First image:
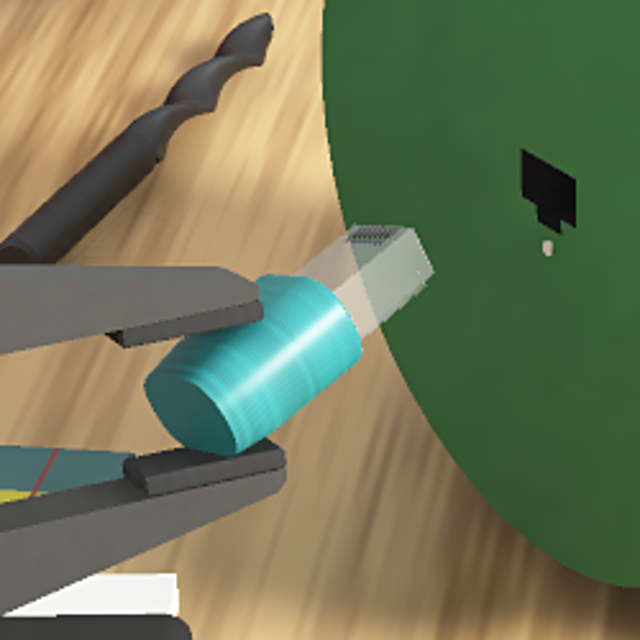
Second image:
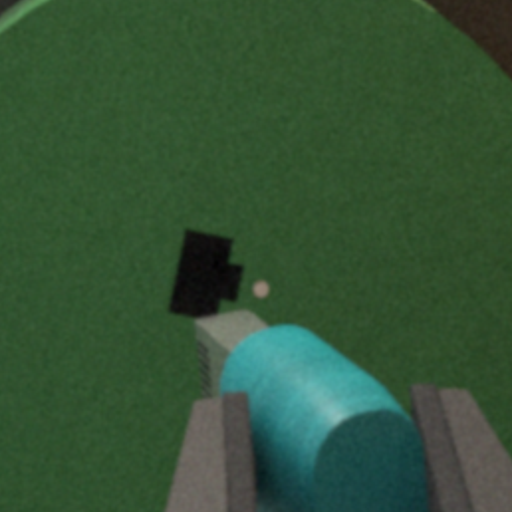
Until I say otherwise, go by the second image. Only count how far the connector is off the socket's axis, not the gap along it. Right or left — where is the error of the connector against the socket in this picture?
Right
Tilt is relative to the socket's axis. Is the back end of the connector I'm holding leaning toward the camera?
Yes.
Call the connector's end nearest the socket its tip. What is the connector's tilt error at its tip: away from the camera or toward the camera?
The tip is off by 6° away from the camera.
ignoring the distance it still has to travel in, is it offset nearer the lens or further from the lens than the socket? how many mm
further from the lens, 0.9 mm
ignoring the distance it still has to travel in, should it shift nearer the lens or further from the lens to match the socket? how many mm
nearer the lens, 0.9 mm
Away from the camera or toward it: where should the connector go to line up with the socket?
Toward it
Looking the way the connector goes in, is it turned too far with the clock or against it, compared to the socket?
Against it
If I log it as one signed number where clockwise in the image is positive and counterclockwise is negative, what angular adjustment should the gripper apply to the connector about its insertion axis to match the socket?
17°
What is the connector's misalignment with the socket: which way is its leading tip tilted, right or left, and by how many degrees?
Left, 18 degrees
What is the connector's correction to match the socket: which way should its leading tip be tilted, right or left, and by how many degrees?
Right, 18 degrees
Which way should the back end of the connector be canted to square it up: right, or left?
It should be canted left.
